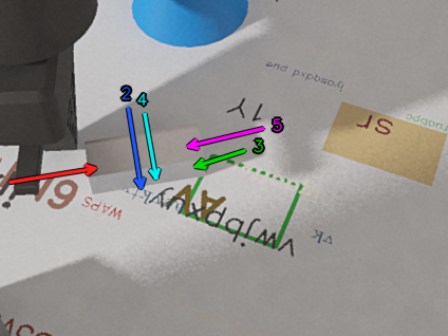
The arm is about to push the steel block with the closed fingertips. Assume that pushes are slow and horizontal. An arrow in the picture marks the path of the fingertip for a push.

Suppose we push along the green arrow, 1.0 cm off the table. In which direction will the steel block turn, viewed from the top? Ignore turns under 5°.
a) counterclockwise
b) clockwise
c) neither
b
